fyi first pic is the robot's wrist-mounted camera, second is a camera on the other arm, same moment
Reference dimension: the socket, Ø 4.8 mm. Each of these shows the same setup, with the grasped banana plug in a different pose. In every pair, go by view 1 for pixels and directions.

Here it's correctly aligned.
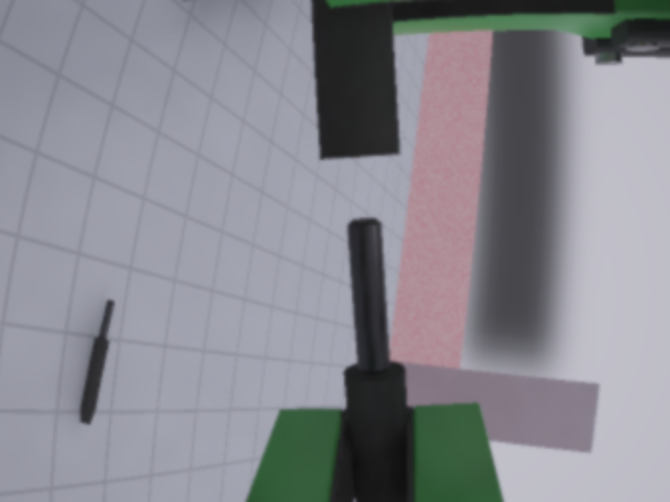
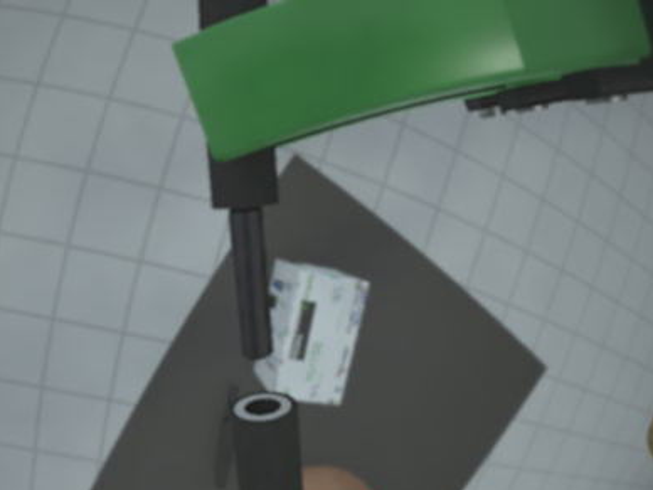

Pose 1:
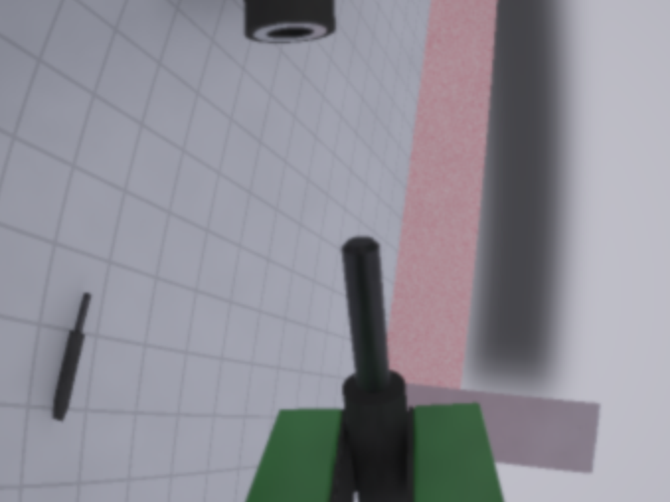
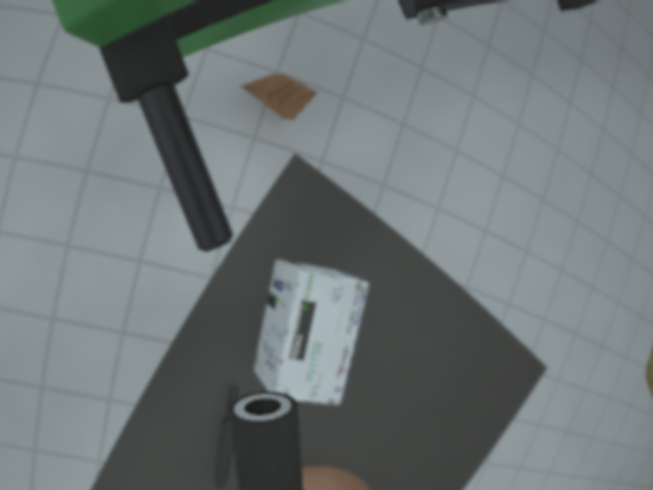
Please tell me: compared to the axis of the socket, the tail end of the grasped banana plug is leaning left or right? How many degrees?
Right, 2 degrees
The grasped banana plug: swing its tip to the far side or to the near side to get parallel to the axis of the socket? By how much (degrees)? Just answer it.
Far side, 16 degrees
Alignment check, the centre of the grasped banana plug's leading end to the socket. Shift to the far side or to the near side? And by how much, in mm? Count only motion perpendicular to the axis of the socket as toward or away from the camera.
Near side, 1.6 mm
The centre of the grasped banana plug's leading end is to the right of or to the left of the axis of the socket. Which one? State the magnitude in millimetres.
Right, 5.8 mm
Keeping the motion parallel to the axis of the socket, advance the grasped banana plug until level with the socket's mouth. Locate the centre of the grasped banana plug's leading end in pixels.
(348, 33)
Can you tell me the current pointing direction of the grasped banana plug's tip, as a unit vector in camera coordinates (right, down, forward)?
[-0.06, -0.89, -0.46]
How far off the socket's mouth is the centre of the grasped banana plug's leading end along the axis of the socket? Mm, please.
21.3 mm
